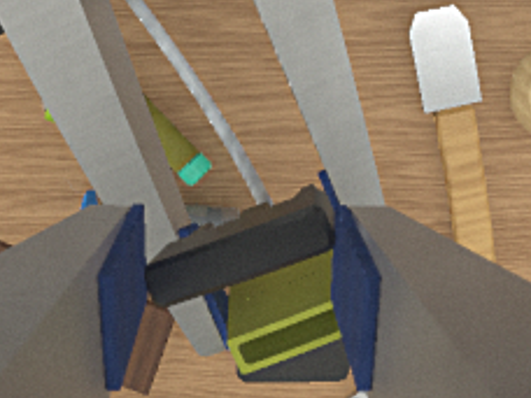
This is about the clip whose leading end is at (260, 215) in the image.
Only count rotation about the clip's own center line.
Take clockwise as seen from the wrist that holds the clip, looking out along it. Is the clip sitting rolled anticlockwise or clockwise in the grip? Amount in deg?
22.4° anticlockwise
